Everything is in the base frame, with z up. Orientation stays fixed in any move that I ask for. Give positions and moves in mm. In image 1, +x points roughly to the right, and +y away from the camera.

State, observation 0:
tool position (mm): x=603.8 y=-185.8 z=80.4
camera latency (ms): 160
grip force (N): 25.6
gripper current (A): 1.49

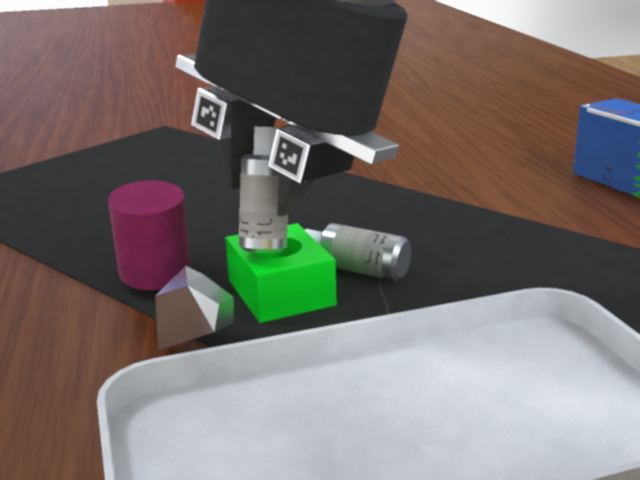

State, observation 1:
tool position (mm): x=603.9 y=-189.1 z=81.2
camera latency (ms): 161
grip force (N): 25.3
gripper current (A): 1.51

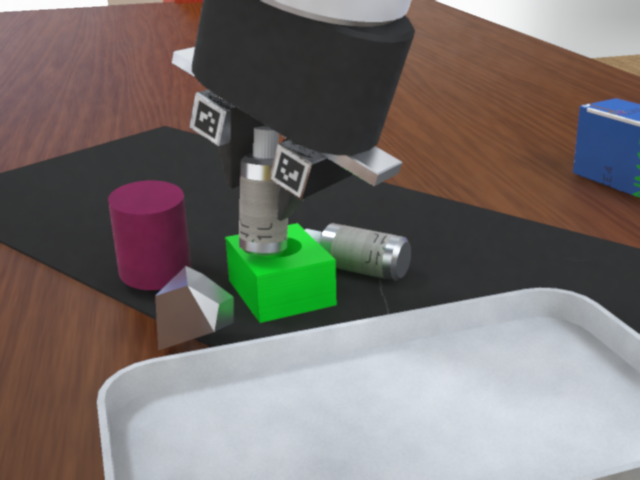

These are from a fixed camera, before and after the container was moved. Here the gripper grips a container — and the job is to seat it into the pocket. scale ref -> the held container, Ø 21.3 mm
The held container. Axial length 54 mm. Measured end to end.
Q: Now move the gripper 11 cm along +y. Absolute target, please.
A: x=603.9 y=-79.1 z=81.2

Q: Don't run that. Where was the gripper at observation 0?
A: x=603.8 y=-185.8 z=80.4

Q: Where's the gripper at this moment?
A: x=603.9 y=-189.1 z=81.2
